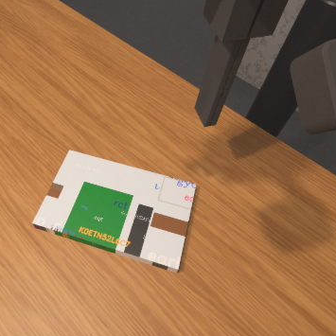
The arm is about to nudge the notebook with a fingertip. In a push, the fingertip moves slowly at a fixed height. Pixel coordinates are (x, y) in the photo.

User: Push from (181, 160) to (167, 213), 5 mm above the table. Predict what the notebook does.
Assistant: It slides, and turns clockwise by about 25° (seen from above).
